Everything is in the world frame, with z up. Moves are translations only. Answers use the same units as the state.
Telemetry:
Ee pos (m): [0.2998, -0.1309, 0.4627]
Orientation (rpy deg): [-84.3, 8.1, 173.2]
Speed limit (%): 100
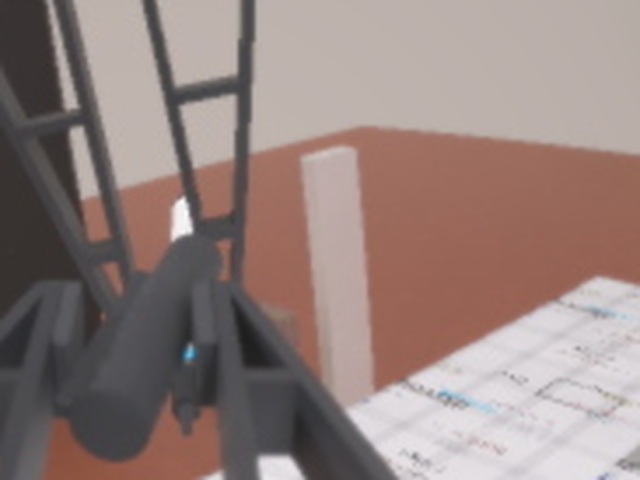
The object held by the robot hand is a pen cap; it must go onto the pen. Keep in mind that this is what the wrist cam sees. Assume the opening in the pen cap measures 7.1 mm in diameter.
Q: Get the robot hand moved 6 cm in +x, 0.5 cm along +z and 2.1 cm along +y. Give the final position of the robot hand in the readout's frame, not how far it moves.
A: [0.3598, -0.1099, 0.4677]
